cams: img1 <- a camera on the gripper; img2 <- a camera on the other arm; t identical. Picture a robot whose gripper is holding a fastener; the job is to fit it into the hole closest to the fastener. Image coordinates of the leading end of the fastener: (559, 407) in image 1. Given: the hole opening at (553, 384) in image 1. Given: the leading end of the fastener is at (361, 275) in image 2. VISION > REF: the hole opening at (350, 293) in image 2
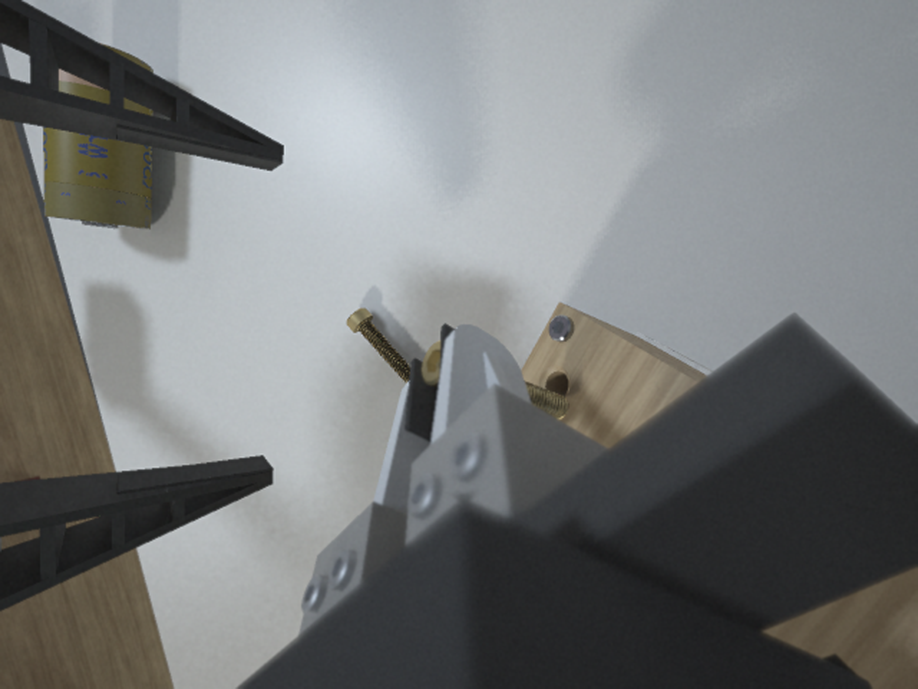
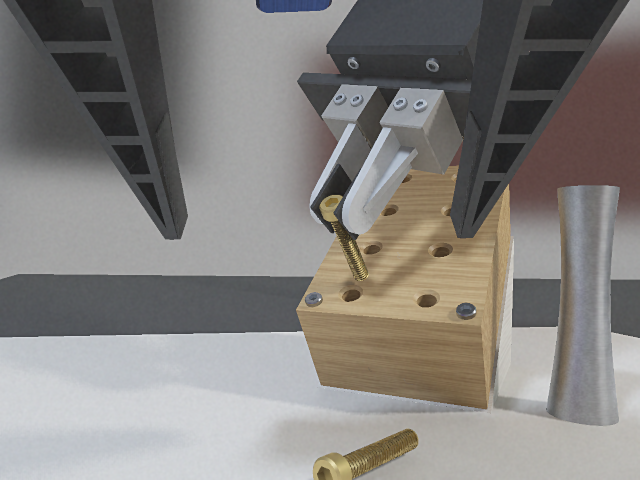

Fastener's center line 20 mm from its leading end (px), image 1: (498, 385)
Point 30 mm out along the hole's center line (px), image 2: (334, 228)
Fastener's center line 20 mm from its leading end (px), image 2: (346, 238)
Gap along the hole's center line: 3.0 mm
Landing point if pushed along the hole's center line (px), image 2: (362, 281)
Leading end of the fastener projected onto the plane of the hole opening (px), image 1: (566, 409)
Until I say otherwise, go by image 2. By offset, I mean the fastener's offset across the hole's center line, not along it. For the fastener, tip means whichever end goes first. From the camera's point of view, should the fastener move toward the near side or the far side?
Toward the near side.
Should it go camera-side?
Yes.
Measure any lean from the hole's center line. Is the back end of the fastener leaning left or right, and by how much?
Left, 6.7°
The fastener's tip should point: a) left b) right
a
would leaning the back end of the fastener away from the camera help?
yes
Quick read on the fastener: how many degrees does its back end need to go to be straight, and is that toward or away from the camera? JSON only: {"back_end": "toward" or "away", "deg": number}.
{"back_end": "away", "deg": 6.3}
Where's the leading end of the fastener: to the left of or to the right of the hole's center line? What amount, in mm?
Right, 5.6 mm
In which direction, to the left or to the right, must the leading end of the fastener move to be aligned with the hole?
Left
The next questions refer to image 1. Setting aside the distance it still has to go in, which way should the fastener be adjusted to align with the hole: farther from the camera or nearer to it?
Farther
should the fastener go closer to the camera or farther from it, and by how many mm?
farther from the camera, 5.3 mm
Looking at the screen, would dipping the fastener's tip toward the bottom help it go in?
No
